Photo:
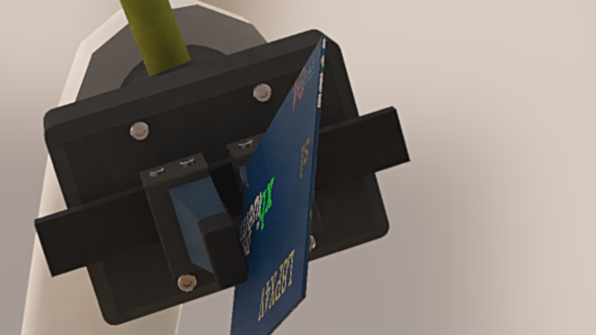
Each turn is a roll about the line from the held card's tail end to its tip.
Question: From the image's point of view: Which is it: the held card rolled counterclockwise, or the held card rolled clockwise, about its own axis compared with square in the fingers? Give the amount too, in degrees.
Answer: 24 degrees clockwise

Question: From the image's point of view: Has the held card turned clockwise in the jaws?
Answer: yes

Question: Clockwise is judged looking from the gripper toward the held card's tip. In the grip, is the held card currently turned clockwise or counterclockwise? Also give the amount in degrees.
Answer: 24 degrees counterclockwise
